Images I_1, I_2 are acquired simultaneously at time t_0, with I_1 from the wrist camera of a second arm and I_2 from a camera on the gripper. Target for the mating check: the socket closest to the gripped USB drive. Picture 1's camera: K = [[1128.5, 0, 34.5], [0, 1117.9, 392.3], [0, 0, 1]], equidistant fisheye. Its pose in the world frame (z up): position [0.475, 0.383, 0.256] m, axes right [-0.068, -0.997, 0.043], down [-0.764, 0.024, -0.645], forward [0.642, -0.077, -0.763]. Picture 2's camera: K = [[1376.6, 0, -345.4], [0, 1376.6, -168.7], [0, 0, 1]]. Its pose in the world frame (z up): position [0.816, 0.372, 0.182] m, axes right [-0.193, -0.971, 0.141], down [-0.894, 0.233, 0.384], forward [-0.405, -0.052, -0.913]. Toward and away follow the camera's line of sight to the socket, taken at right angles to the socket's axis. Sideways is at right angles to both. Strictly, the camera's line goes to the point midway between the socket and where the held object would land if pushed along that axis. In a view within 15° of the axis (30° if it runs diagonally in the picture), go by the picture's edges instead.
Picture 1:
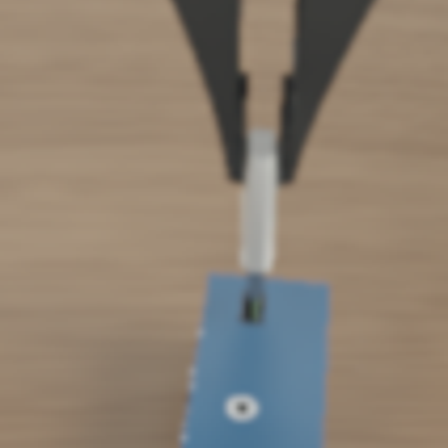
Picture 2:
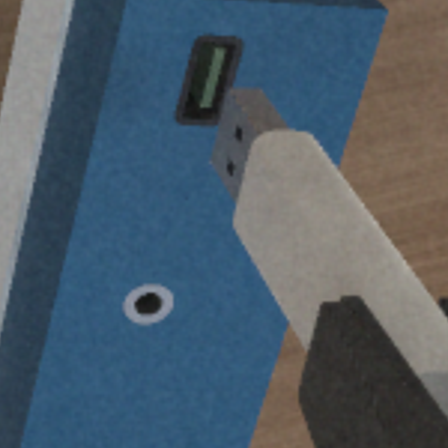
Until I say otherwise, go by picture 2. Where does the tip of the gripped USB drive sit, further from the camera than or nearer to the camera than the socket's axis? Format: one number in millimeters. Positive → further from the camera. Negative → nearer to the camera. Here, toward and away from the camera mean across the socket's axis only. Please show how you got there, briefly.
Picture 2: leading end at (234, 125), socket at (208, 81)
Picture 1: leading end at (254, 284), socket at (253, 306)
Let g be the gap along the axis, d the offset away from picture 2's camera, and s the offset to the right in picture 2
s ≈ -0.5 mm
In picture 2 it looks 6.4 mm out along the axis: 0.63 g + 0.78 d = 6.4
In picture 1 it looks 6.2 mm out along the axis: 0.72 g - 0.53 d + 0.45 s = 6.2
Solving: g = 9.4 mm, d = 0.6 mm
=> +0.6

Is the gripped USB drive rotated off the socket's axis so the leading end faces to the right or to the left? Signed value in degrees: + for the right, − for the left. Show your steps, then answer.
Leading end at (234, 125)
30 mm back along its center line: (338, 282)
If it were straight, that would be at (342, 279)
The difference has a component of 5.3 px to the left
At about 9.21 px/mm, that's 5.3 / 9.21 = 0.6 mm
Its rear end leans asin(0.6 / 30) = 1° that way, so its leading end points to the right
=> +1
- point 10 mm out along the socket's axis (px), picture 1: (255, 281)
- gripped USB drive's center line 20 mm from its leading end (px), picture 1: (257, 231)
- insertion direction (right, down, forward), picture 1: [0.08, 0.66, 0.74]
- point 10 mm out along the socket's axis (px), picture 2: (237, 122)
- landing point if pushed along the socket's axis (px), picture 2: (207, 86)
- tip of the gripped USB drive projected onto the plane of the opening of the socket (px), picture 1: (253, 308)

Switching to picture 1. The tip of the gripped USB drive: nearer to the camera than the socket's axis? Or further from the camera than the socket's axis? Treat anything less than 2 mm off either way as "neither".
neither
